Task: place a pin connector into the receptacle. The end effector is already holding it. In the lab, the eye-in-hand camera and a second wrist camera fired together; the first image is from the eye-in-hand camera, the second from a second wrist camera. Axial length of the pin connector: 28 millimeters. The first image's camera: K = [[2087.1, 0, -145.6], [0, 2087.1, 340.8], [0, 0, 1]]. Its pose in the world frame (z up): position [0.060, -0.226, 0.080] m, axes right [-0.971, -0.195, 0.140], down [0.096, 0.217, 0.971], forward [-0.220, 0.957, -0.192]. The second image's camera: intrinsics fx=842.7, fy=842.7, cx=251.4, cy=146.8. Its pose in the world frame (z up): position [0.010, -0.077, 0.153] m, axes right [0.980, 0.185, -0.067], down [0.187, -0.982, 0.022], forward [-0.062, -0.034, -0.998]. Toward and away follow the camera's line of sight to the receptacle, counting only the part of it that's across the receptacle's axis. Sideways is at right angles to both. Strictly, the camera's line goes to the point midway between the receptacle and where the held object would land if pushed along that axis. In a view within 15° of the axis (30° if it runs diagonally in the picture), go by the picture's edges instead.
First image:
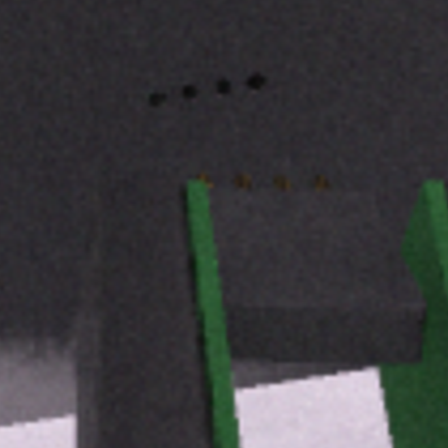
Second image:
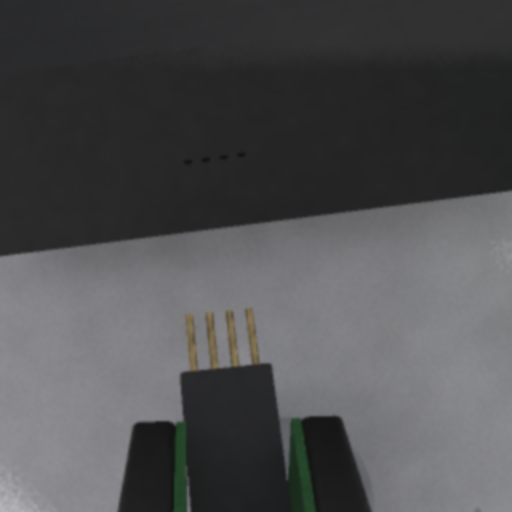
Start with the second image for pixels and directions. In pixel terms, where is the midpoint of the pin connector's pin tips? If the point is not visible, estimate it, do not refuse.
(219, 312)
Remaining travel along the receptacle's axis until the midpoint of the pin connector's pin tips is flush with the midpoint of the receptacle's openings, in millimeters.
22.7 mm
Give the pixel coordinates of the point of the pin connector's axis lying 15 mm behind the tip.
(232, 433)
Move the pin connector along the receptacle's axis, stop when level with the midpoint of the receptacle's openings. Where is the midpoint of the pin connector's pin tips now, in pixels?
(210, 159)
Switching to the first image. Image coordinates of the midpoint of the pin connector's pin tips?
(261, 180)
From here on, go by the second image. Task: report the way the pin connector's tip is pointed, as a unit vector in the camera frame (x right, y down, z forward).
[-0.12, -0.85, 0.51]
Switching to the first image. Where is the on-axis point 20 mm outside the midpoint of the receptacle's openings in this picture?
(244, 170)
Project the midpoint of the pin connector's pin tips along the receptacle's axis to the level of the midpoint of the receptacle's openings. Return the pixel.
(215, 88)
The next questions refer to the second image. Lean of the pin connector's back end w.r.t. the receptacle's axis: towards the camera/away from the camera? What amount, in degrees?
1 degree away
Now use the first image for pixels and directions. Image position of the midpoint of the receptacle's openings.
(206, 90)
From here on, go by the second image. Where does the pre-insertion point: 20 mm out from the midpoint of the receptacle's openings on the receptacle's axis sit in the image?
(223, 291)
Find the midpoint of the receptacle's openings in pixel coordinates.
(215, 159)
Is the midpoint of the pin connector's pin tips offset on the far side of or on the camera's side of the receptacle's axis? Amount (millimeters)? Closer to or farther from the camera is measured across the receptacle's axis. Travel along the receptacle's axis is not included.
0.1 mm to the far side
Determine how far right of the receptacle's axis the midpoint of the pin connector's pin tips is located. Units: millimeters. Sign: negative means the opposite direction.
-0.7
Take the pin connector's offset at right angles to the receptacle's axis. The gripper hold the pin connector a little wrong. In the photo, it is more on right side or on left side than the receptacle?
Left side
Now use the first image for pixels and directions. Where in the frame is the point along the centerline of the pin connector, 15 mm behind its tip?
(288, 253)
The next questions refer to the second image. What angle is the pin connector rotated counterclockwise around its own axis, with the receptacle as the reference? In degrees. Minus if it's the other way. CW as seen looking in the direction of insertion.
-10
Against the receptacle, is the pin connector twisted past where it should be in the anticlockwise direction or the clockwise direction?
clockwise
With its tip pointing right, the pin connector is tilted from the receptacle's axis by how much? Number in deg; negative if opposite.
-3
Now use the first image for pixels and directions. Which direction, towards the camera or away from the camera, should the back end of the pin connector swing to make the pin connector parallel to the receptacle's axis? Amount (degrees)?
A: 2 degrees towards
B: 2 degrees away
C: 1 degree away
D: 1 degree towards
B
